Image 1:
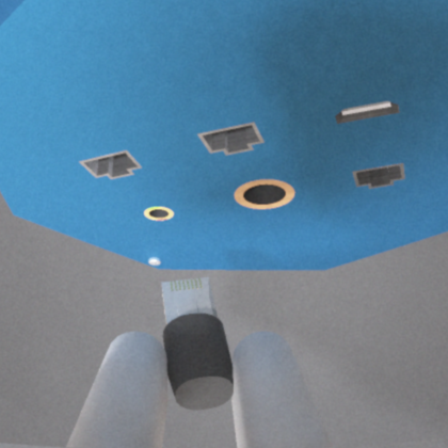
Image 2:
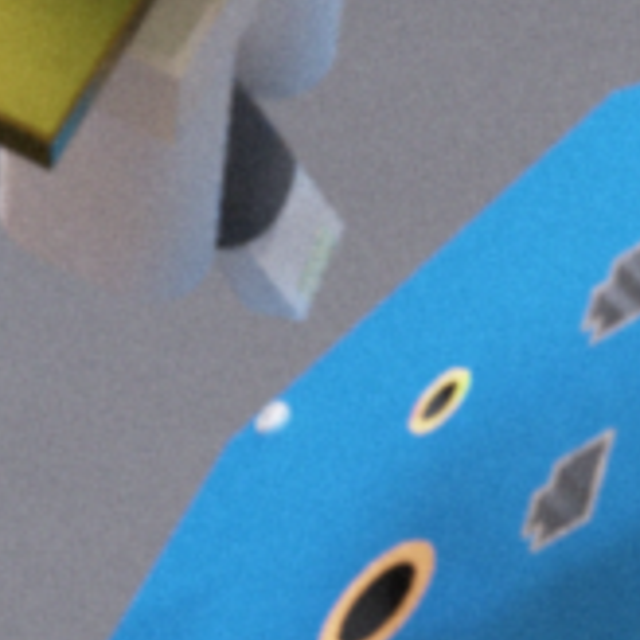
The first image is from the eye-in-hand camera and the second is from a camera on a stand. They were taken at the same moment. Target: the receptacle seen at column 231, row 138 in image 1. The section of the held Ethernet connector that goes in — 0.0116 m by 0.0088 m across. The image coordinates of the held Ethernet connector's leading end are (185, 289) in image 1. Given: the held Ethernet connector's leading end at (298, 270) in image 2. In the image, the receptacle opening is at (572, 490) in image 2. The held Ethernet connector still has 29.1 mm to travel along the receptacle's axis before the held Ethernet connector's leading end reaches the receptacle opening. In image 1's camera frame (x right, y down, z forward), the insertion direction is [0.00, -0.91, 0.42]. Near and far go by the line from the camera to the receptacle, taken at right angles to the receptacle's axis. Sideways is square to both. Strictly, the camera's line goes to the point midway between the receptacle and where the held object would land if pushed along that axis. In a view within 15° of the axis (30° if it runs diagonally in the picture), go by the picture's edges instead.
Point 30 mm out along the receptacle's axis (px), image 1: (234, 256)
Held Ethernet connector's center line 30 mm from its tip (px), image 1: (202, 381)
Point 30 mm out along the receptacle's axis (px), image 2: (369, 309)
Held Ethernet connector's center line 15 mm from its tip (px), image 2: (240, 194)
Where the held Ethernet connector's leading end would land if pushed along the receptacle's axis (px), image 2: (489, 440)
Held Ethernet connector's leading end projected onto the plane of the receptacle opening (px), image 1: (186, 186)
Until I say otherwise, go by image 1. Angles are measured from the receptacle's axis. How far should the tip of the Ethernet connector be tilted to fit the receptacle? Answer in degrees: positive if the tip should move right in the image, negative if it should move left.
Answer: +8°
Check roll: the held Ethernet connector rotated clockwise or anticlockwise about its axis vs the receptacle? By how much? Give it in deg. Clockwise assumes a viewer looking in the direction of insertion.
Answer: Clockwise, 21°
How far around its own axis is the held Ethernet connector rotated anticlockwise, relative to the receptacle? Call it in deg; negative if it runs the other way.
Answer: -21
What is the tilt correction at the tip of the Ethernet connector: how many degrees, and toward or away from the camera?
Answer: 29° toward the camera
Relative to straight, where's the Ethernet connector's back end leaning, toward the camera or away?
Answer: It's leaning toward the camera.
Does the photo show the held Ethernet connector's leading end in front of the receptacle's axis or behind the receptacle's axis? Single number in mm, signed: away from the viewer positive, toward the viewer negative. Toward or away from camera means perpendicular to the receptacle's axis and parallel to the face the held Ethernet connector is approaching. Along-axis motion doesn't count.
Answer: +22.9
